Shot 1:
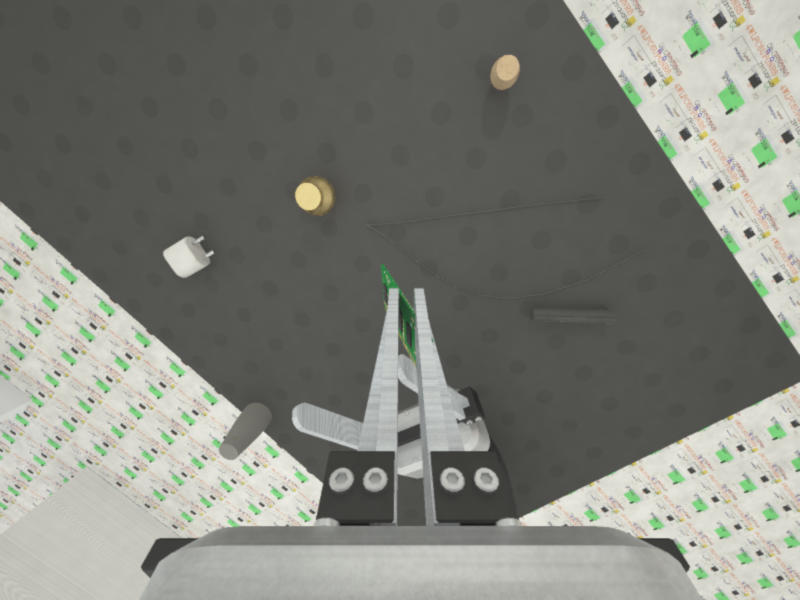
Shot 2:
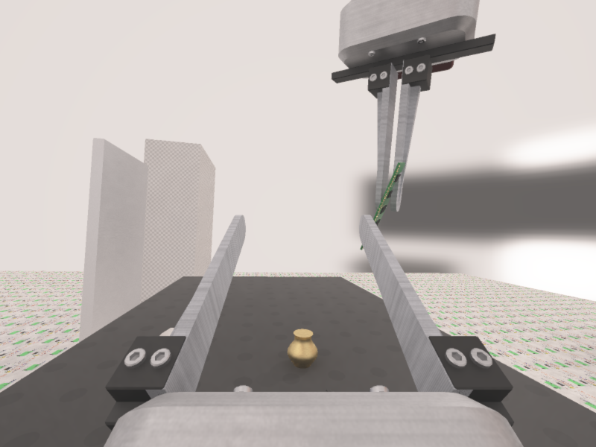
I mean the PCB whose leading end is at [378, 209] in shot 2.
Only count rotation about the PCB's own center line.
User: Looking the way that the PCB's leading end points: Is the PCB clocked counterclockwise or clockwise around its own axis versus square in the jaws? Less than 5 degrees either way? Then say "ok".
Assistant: counterclockwise
